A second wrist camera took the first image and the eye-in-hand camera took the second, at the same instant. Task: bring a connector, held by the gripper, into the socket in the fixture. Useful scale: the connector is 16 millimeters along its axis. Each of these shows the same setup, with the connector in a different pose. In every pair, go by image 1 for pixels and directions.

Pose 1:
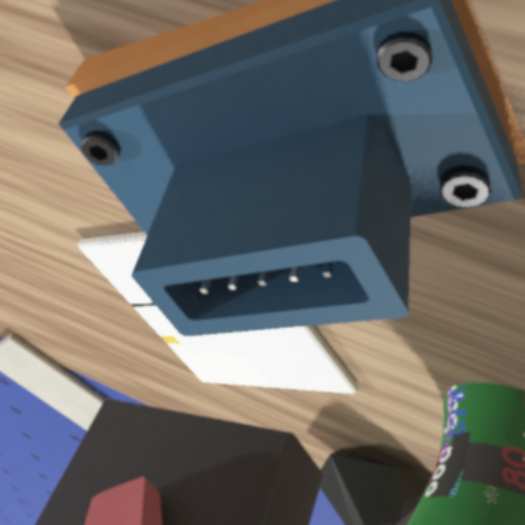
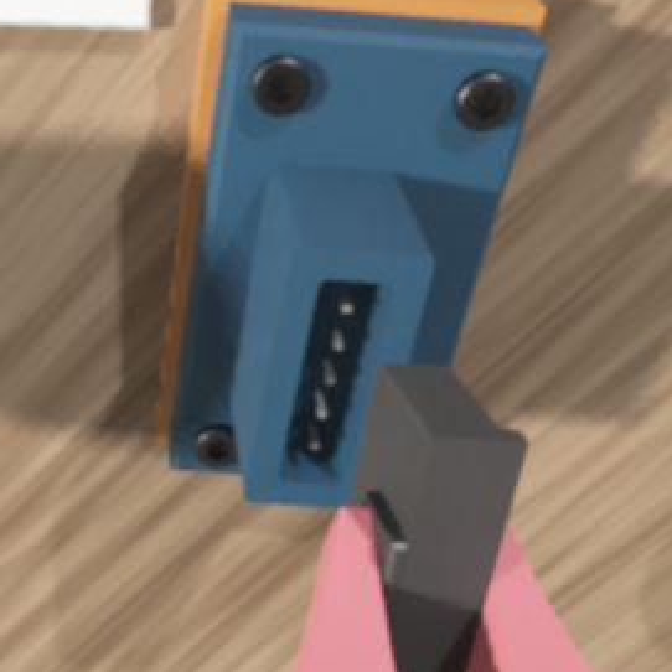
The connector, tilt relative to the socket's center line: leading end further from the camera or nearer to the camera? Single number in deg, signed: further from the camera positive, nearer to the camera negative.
-3.5

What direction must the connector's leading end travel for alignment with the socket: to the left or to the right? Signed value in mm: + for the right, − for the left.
2.3

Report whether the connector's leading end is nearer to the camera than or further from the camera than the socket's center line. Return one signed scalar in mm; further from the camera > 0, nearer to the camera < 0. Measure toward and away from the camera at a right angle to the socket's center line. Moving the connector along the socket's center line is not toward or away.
-0.8

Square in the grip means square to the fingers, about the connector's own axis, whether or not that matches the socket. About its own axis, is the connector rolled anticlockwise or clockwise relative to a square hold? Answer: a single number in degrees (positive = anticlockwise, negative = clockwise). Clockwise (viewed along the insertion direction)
0.2

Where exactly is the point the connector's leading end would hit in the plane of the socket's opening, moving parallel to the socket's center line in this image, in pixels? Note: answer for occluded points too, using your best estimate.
[241, 284]

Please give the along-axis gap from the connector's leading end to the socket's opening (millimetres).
18.1 mm

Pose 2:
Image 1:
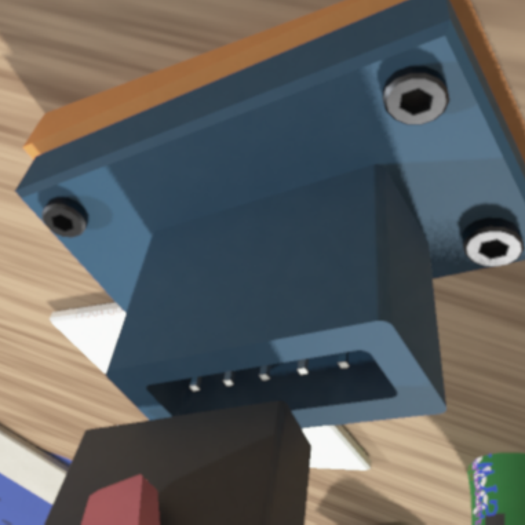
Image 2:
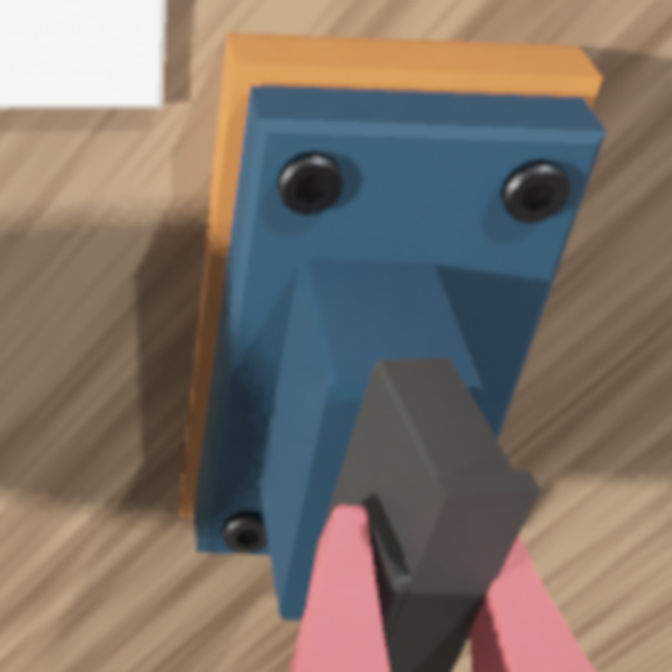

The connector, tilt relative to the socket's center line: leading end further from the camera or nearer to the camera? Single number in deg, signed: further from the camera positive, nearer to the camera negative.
8.9

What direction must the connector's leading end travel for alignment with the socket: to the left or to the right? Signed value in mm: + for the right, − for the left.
6.2

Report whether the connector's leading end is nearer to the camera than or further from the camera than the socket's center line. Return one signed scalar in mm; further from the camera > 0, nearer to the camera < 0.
6.8

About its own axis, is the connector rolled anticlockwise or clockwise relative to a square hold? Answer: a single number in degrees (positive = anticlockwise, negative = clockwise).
-0.3

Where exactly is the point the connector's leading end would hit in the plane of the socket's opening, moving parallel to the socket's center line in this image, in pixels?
[196, 411]

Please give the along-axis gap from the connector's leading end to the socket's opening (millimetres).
2.7 mm

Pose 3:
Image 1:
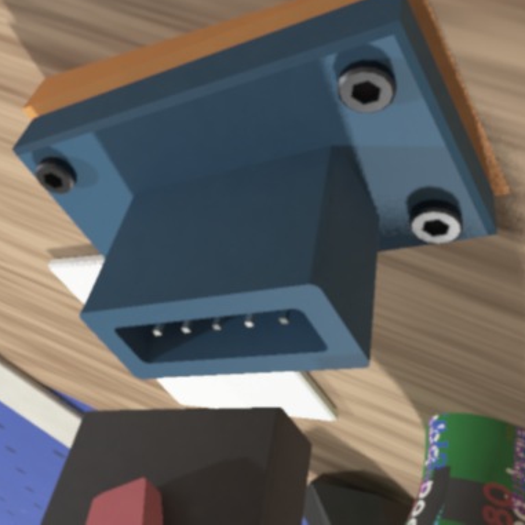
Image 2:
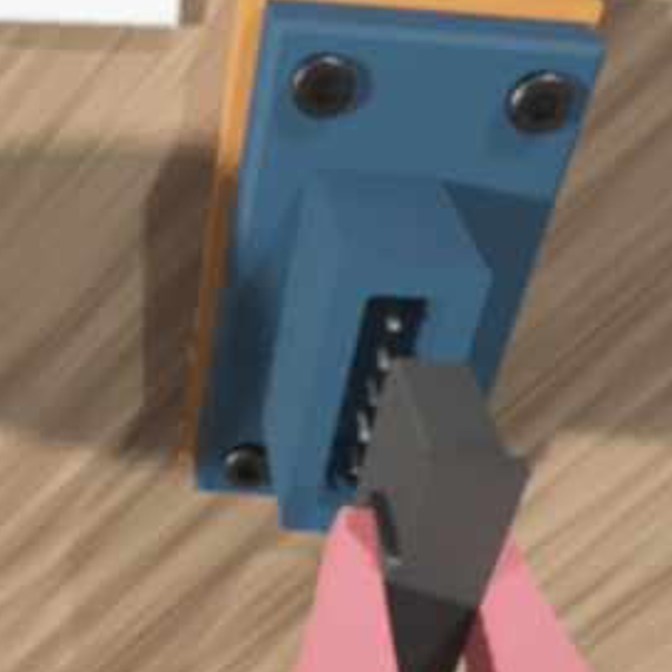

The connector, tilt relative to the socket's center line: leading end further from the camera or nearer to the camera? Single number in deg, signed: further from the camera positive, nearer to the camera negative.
0.0

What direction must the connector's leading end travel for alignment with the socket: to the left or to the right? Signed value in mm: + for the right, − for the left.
0.0

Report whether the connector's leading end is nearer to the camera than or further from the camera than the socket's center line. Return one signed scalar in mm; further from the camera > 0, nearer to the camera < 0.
0.0

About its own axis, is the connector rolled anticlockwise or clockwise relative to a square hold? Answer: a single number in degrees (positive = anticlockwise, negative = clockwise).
0.0

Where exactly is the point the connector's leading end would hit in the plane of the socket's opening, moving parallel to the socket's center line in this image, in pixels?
[213, 339]

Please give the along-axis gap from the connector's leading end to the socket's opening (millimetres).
10.0 mm
